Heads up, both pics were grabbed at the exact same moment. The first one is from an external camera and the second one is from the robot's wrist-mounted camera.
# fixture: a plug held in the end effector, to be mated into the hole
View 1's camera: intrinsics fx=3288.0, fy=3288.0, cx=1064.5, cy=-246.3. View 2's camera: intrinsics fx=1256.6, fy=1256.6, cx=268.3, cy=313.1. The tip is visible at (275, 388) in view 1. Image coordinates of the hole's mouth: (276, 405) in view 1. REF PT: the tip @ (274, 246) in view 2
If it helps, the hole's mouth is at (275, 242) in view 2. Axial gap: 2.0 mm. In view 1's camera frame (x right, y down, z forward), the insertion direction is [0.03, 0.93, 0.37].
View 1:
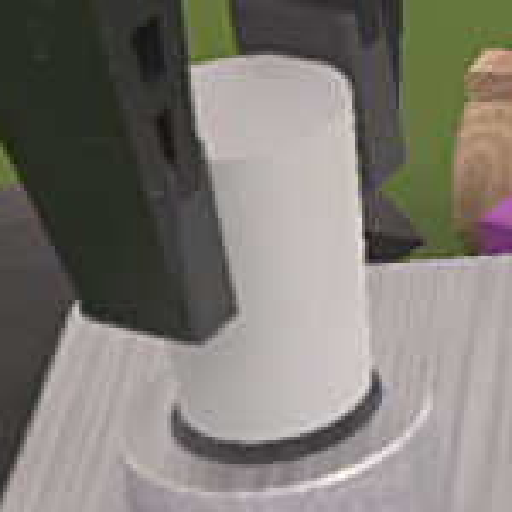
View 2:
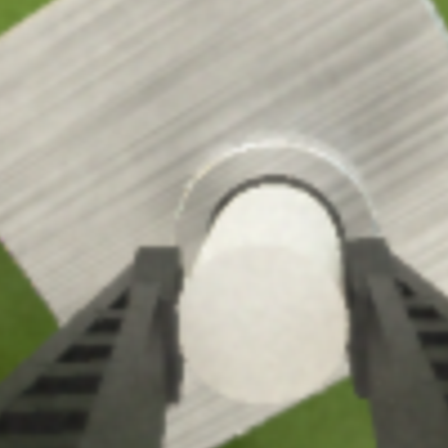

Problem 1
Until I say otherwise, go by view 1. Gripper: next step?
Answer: It's lined up and straight, so slide it straight in.
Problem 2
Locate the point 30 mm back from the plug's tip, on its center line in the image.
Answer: (237, 121)
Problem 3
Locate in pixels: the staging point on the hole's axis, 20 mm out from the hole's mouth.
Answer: (251, 229)
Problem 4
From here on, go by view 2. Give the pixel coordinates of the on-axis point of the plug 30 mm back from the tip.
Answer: (262, 321)
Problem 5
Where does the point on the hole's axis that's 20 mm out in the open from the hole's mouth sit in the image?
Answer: (267, 289)
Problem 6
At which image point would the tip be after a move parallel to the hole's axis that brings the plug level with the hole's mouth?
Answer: (275, 241)
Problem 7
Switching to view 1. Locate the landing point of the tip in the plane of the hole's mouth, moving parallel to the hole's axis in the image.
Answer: (277, 405)
